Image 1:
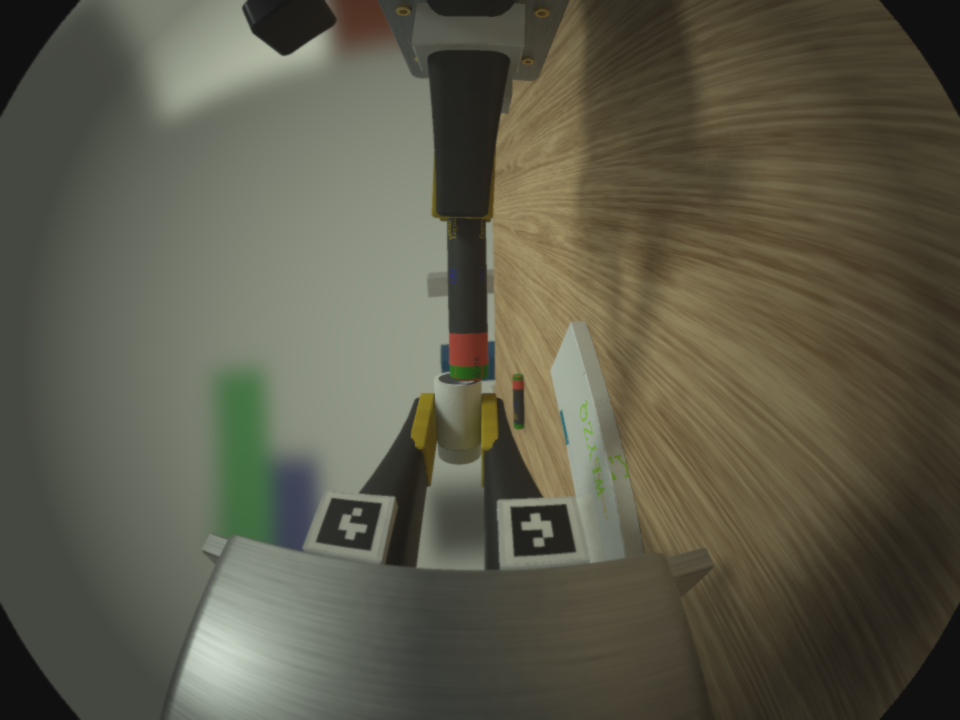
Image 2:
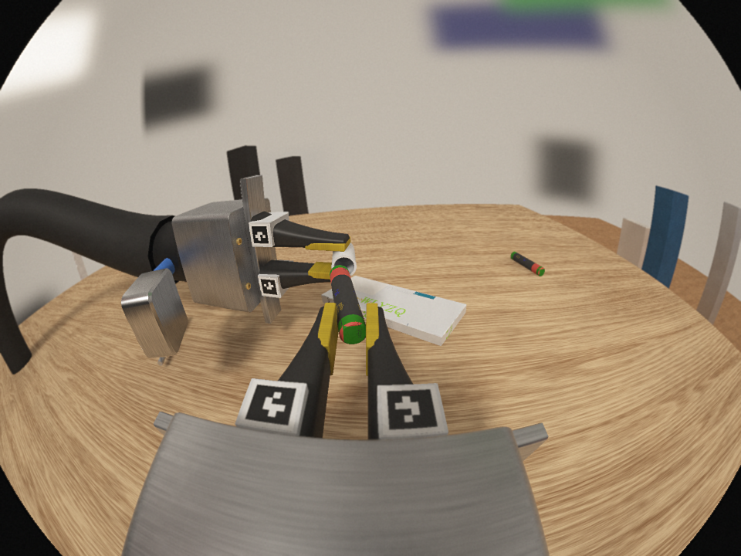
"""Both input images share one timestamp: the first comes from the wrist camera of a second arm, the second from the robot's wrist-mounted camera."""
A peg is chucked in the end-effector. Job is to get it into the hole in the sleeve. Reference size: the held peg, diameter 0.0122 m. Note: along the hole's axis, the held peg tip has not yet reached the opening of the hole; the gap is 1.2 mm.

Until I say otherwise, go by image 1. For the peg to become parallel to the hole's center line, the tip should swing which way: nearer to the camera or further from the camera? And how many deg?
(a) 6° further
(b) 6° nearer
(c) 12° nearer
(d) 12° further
a
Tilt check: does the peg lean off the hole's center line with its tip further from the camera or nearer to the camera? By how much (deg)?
nearer, 6°
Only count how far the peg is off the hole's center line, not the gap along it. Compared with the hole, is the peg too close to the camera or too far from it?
Too close
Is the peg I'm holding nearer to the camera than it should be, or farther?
It's nearer than it should be.
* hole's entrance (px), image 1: (457, 378)
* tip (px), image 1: (469, 377)
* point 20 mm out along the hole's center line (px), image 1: (456, 317)
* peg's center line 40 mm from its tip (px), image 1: (466, 250)
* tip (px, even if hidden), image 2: (339, 273)
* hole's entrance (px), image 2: (344, 266)
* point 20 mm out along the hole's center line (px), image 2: (344, 281)
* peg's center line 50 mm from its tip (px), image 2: (350, 319)
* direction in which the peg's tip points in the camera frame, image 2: [-0.20, -0.43, 0.88]
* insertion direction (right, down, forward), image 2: [-0.10, -0.46, 0.88]
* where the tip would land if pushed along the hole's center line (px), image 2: (339, 272)
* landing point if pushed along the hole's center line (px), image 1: (469, 381)
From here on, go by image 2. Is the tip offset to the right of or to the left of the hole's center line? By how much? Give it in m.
left, 0.0030 m
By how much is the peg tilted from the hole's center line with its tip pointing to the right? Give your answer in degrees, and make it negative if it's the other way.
-6
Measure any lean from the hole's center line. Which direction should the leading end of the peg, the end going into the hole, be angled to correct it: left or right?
right
